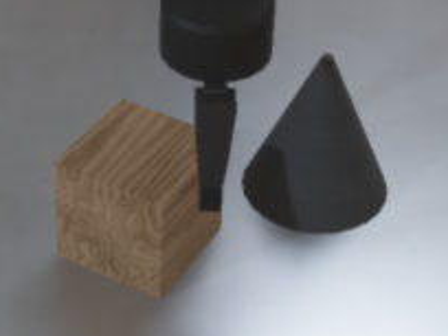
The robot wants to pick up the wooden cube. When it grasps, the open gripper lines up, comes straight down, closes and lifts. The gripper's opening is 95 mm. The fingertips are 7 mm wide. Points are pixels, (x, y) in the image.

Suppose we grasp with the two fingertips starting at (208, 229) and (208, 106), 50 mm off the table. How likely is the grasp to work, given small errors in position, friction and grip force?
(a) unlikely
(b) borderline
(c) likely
a
